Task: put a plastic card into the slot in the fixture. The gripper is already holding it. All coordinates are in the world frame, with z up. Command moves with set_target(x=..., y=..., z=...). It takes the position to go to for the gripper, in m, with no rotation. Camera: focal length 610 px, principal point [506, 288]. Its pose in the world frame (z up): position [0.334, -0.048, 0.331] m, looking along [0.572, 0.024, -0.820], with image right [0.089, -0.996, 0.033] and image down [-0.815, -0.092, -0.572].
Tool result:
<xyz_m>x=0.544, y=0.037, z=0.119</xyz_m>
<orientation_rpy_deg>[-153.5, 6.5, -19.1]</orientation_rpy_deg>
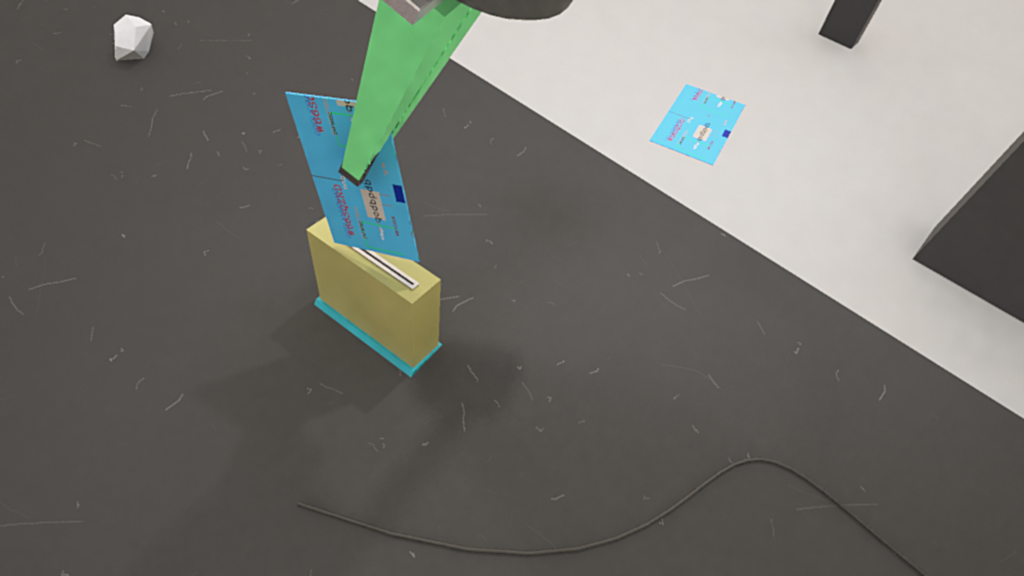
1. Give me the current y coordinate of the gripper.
0.037 m

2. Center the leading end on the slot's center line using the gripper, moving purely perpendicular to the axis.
set_target(x=0.546, y=0.038, z=0.119)
